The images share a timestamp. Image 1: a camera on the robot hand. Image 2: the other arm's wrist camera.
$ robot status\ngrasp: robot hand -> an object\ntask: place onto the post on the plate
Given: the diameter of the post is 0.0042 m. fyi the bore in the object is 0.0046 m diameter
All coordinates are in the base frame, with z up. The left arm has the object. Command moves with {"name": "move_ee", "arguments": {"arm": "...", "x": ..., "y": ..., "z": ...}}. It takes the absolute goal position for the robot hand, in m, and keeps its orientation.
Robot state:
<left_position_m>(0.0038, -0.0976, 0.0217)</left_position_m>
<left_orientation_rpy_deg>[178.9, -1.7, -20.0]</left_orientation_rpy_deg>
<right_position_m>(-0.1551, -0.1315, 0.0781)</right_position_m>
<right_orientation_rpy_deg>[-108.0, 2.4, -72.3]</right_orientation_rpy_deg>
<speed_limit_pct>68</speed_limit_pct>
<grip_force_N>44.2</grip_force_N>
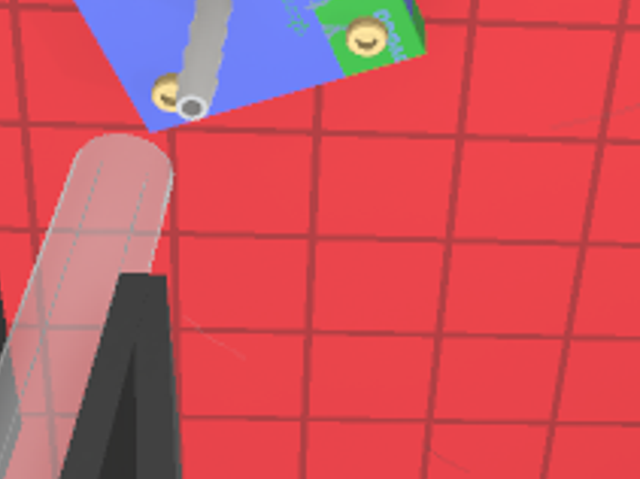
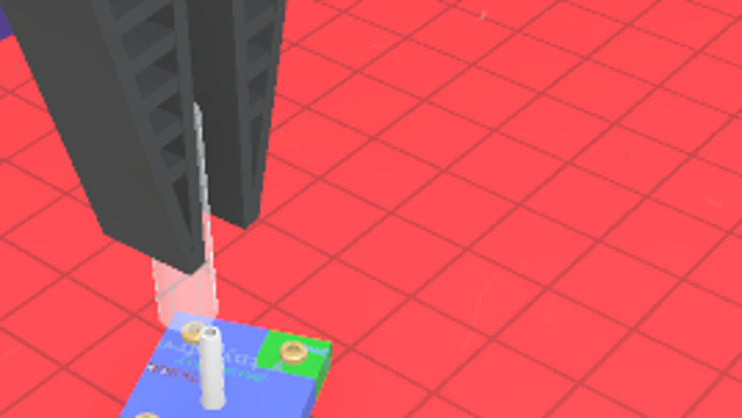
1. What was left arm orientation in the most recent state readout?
[178.9, -1.7, -20.0]

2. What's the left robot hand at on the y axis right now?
-0.0976
